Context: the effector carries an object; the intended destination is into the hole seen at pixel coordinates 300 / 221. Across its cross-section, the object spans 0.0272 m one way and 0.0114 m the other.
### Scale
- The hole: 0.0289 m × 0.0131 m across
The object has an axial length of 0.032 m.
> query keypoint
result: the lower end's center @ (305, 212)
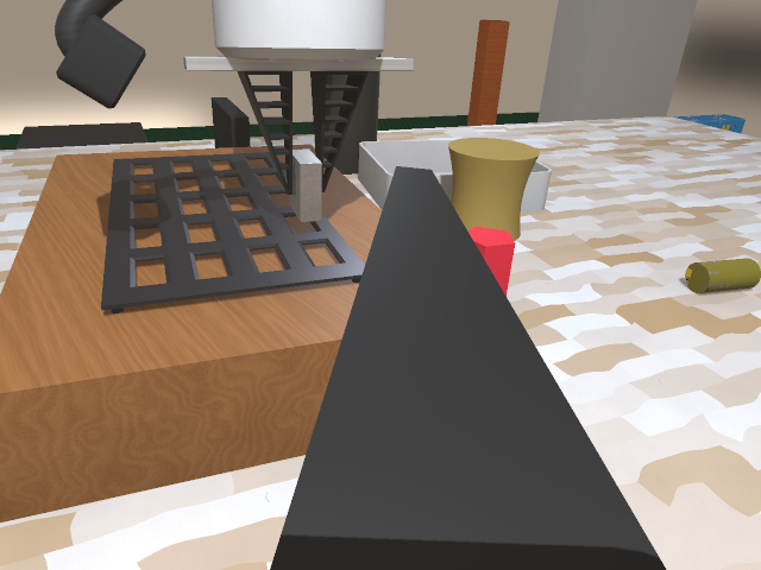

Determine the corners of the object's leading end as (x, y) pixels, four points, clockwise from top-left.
(289, 204), (309, 203), (321, 220), (300, 222)
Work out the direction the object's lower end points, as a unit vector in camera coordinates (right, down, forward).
[-0.05, 0.88, 0.46]
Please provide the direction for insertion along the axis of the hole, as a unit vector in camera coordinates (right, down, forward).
[-0.05, 0.89, 0.45]
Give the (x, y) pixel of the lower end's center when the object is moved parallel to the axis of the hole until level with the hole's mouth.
(305, 228)
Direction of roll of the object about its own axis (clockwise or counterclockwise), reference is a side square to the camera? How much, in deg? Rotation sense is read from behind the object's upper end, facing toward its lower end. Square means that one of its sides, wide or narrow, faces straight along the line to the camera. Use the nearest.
Counterclockwise, 13°
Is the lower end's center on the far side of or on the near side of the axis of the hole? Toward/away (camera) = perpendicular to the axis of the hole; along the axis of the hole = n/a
Near side
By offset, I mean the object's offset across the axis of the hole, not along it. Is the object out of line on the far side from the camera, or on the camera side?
On the camera side, 10.4 mm.
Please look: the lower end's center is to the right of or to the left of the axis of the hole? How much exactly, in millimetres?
Right, 2.8 mm
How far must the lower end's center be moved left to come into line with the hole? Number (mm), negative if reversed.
2.8
